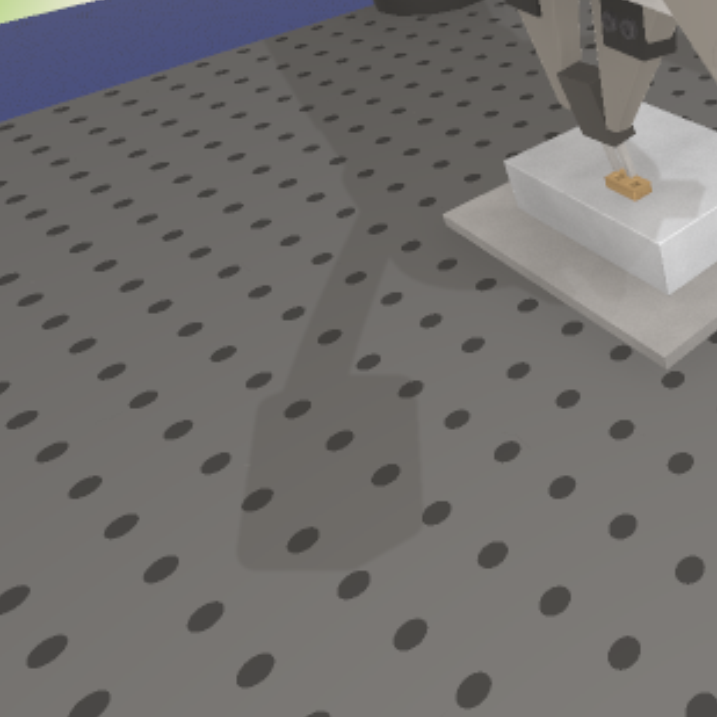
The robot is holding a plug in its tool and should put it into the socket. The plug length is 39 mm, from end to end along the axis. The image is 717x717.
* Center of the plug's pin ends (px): x=624, y=171
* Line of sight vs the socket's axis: 59°
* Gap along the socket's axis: 4.9 mm
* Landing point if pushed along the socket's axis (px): x=627, y=184
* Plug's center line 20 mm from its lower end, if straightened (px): x=614, y=120
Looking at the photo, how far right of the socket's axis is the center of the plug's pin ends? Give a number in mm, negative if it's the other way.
-0.3
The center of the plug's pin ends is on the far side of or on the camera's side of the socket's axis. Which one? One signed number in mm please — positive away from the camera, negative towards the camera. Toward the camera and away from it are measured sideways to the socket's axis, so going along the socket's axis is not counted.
-3.0
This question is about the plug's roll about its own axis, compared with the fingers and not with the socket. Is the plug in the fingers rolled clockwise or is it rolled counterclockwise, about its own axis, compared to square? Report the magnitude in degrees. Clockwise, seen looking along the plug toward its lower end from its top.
Hard to tell from this view: probably between 4° clockwise and 31° counterclockwise. A closer look or another angle would help.
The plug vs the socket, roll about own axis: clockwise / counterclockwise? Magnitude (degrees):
Can't tell exactly from this view: probably between 27° clockwise and 8° counterclockwise. I'd look again from closer, or from another side.
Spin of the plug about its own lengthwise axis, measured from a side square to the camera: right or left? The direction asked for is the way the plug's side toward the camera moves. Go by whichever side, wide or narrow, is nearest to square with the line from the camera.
Right
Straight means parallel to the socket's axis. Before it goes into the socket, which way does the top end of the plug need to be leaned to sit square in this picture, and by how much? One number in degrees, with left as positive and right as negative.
-9°
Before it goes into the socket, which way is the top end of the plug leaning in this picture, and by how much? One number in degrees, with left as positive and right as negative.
9°
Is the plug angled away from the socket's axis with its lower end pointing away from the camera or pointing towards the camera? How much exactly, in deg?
2° away
